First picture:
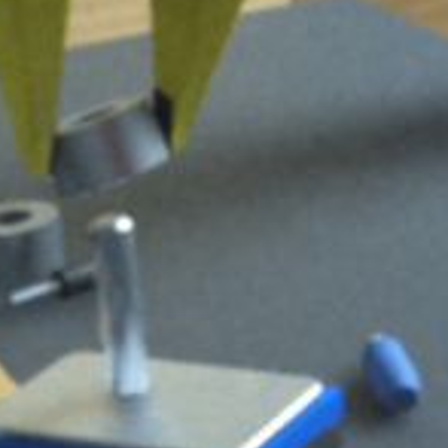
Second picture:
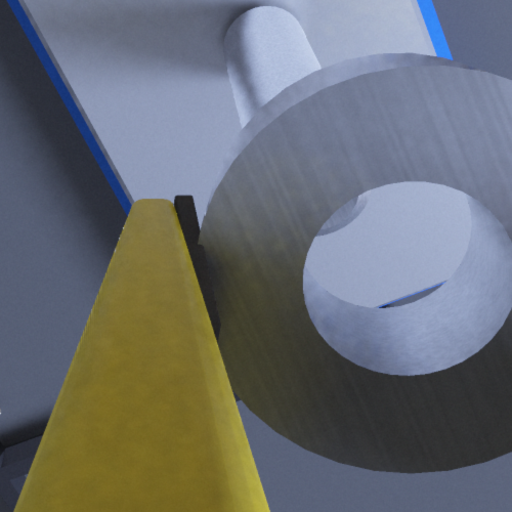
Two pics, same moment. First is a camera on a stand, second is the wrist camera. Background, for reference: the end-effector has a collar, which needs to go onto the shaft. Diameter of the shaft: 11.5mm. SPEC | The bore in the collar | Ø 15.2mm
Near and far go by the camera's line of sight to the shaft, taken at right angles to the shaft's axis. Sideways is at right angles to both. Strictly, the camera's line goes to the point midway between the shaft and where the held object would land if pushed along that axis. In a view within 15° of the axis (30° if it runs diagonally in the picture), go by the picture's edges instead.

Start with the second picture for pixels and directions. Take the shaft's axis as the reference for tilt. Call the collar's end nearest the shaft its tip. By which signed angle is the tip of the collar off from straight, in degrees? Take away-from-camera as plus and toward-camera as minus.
+17°
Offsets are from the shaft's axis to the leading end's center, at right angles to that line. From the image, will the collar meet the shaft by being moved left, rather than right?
Yes
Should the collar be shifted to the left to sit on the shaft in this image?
Yes
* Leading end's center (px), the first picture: (113, 176)
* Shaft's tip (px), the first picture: (109, 219)
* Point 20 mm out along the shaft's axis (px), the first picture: (101, 150)
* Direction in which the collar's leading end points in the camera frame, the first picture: [0.33, 0.94, 0.12]
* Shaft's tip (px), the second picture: (317, 195)
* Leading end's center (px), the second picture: (382, 229)
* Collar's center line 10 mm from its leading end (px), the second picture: (395, 255)
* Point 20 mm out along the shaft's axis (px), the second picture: (355, 297)
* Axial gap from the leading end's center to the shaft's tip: 11.0 mm
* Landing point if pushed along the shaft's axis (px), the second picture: (358, 178)
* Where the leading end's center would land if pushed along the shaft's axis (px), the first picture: (118, 214)
